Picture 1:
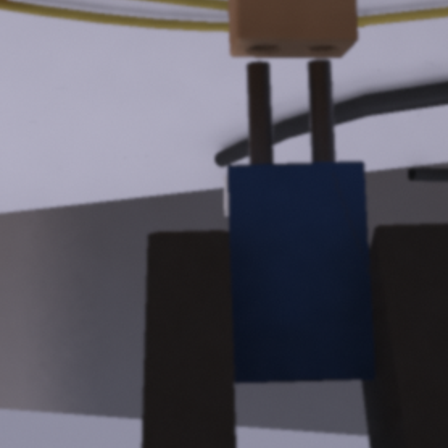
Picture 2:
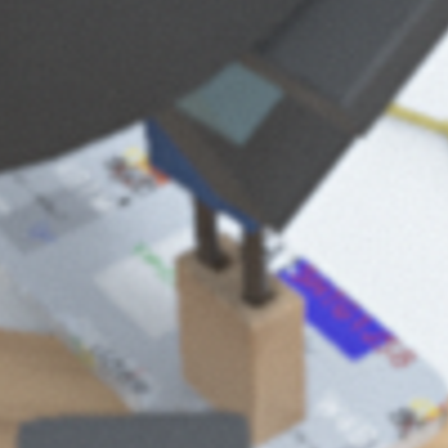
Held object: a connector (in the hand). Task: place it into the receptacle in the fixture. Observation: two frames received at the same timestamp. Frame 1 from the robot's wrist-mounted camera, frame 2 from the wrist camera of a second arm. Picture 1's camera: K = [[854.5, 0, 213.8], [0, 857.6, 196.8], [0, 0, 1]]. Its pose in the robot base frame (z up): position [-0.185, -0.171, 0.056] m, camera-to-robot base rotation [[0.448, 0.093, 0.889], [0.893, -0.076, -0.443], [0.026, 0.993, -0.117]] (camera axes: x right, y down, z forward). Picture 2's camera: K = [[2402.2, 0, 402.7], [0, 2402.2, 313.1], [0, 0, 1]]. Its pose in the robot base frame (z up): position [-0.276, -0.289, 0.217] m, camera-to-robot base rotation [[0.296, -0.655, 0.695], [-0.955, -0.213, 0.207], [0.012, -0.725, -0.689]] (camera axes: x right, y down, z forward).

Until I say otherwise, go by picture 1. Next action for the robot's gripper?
Twist the connector 7.4° clockwise, as seen from its back end. Move the connector 1 mm right and 2 mm away from the camera. Then push it straight in.
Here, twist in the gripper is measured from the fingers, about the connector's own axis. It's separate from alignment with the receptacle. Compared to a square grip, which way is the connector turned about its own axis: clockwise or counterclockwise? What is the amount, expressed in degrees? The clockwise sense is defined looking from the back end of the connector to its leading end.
0.0°
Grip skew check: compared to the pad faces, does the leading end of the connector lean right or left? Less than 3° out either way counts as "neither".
neither
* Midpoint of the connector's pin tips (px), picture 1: x=288, y=63
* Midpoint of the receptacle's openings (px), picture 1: x=292, y=50
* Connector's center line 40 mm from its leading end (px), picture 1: x=301, y=374
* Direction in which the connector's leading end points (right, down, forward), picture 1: [-0.03, -0.99, 0.12]
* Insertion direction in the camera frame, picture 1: [-0.03, -0.99, 0.12]
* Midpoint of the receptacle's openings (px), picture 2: x=238, y=276
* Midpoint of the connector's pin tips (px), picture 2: x=231, y=272
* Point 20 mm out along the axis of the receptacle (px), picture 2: x=231, y=146
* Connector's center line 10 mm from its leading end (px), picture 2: x=228, y=208
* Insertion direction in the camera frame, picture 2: [-0.01, 0.72, 0.69]
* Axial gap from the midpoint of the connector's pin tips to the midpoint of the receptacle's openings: 2 mm
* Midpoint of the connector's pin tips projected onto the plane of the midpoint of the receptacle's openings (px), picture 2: x=232, y=286
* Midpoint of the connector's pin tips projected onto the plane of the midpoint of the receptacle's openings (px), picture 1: x=288, y=46
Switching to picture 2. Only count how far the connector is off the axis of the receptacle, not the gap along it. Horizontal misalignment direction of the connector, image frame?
left
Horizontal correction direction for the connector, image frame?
right
